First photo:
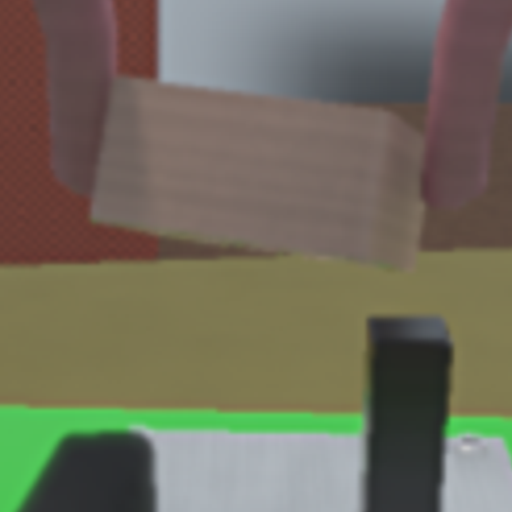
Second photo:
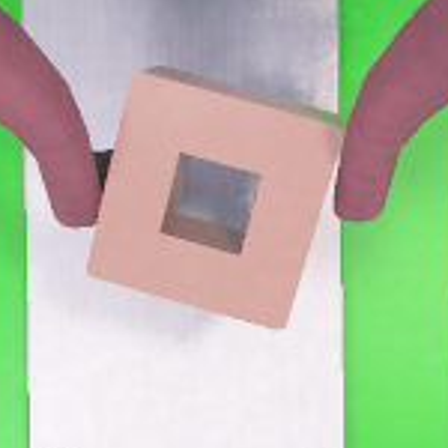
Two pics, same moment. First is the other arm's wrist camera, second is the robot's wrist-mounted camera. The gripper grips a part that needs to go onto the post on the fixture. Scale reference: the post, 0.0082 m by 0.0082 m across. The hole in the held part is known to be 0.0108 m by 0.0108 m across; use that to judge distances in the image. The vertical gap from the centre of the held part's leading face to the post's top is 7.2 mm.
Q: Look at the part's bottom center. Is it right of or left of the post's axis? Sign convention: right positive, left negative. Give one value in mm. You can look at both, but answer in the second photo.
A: +15.4
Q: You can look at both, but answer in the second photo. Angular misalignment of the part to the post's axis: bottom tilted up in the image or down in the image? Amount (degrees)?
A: up, 17 deg
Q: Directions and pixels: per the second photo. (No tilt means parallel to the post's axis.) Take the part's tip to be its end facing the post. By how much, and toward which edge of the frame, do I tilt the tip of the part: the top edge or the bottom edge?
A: 17° toward the bottom edge
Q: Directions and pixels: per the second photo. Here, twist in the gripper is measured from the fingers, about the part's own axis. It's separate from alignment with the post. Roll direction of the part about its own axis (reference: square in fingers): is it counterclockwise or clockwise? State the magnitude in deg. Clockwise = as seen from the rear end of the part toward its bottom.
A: clockwise, 16 deg
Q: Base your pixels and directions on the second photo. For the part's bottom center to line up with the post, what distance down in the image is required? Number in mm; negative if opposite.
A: -2.3
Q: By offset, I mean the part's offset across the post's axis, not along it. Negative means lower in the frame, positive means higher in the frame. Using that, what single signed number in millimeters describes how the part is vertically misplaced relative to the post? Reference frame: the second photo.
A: -2.3 mm
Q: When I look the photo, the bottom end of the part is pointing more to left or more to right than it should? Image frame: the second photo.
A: right
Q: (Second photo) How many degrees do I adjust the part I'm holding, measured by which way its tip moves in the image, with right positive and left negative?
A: -7°
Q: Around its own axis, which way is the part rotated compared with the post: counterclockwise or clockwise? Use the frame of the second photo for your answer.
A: clockwise
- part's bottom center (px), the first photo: (261, 248)
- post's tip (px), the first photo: (409, 327)
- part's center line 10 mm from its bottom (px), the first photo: (276, 152)
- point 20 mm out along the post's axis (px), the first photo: (421, 136)
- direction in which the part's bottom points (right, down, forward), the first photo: [-0.15, 0.99, -0.03]
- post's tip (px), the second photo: (118, 177)
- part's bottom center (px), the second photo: (223, 186)
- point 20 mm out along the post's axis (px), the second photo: (103, 155)
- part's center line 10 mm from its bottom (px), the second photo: (214, 198)
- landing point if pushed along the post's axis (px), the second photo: (223, 192)
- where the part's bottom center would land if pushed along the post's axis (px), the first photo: (259, 315)
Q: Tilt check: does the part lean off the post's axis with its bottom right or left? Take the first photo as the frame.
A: left
